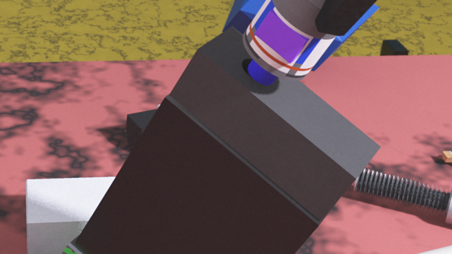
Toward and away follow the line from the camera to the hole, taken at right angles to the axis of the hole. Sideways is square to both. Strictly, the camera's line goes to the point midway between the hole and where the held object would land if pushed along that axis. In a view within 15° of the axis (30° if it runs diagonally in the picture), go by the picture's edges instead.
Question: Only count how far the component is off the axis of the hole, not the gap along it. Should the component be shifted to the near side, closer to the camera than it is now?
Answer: No
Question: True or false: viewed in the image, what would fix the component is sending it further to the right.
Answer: False
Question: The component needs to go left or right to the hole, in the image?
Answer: Left
